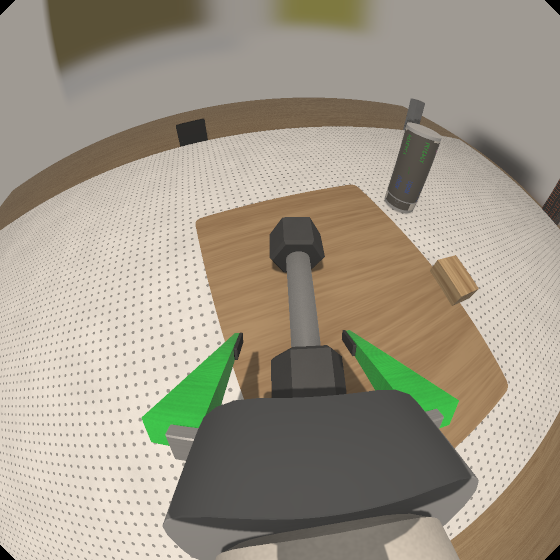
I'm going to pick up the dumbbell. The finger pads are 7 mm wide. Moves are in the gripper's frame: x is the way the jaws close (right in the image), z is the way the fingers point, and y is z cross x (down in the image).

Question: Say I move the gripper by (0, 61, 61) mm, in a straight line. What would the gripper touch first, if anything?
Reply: The dumbbell

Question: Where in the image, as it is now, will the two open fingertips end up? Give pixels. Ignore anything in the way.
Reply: (255, 369) and (321, 368)

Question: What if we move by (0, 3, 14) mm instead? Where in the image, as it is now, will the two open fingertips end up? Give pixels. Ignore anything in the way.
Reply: (246, 334) and (336, 331)

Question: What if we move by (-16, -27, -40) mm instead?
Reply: (197, 315) and (335, 314)

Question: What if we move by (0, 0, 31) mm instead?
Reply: (248, 321) and (331, 319)

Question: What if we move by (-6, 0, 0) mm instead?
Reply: (234, 337) and (333, 335)

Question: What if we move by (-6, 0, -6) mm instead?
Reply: (232, 340) and (335, 338)

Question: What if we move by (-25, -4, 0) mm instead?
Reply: (206, 330) and (305, 330)

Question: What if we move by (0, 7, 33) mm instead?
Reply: (249, 329) and (331, 327)

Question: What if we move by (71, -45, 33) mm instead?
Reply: (340, 262) and (412, 262)
